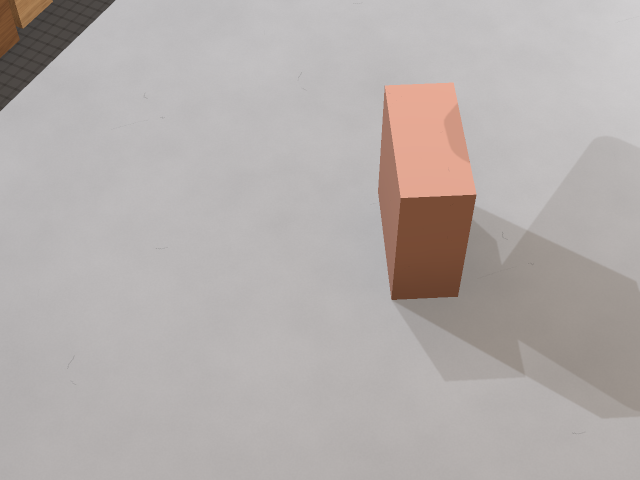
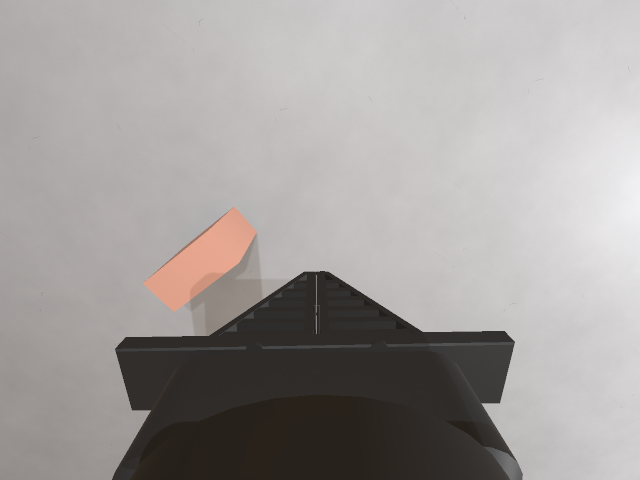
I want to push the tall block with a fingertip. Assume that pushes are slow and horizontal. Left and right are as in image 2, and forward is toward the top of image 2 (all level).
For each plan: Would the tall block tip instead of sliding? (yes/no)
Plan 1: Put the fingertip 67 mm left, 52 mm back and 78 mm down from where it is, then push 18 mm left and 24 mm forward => yes
